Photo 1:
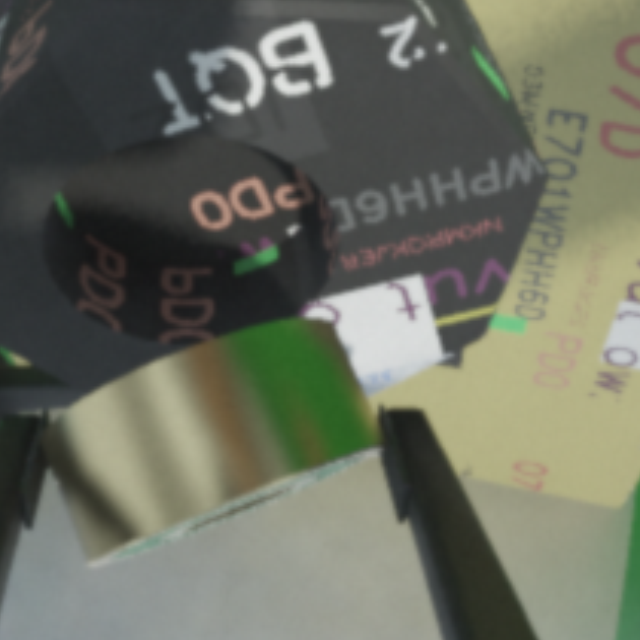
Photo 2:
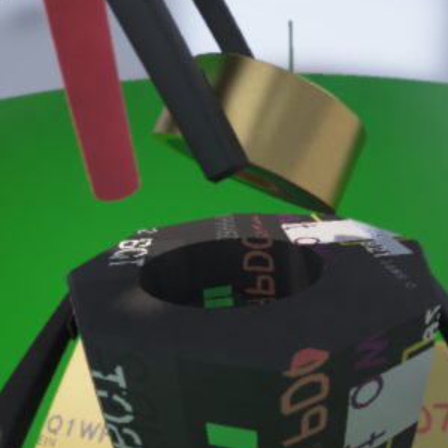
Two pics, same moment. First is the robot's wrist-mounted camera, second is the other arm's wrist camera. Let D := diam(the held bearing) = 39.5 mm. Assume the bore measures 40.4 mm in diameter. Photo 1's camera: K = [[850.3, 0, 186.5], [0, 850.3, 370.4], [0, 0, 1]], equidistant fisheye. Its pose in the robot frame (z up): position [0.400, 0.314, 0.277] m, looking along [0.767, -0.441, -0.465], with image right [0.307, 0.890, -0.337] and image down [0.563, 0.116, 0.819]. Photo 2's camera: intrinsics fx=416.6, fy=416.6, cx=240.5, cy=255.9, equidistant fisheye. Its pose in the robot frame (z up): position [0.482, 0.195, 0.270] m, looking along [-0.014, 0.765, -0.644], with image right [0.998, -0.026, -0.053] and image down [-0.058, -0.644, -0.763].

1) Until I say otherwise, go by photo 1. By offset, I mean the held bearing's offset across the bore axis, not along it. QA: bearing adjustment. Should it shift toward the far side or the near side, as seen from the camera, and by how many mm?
Near side, 4.1 mm
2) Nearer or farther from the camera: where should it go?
nearer
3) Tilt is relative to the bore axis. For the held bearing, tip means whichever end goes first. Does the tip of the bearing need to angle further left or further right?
Further right
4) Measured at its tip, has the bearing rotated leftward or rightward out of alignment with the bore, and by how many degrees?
Leftward, 21.7°
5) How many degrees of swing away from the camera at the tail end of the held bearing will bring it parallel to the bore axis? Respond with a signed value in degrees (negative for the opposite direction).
-22.7
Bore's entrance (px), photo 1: (190, 253)
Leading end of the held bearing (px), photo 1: (189, 388)
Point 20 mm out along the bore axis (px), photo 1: (190, 372)
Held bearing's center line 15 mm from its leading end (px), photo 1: (235, 500)
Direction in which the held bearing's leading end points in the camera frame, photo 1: [-0.37, -0.90, 0.22]
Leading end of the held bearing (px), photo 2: (243, 174)
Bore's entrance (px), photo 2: (230, 265)
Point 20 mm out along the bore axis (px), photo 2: (224, 172)
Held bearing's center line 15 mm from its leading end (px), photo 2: (273, 108)
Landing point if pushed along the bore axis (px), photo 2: (248, 266)
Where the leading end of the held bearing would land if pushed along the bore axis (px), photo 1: (190, 273)
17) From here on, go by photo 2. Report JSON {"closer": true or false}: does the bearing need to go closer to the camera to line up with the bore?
{"closer": false}
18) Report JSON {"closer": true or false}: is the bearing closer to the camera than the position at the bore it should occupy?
{"closer": true}
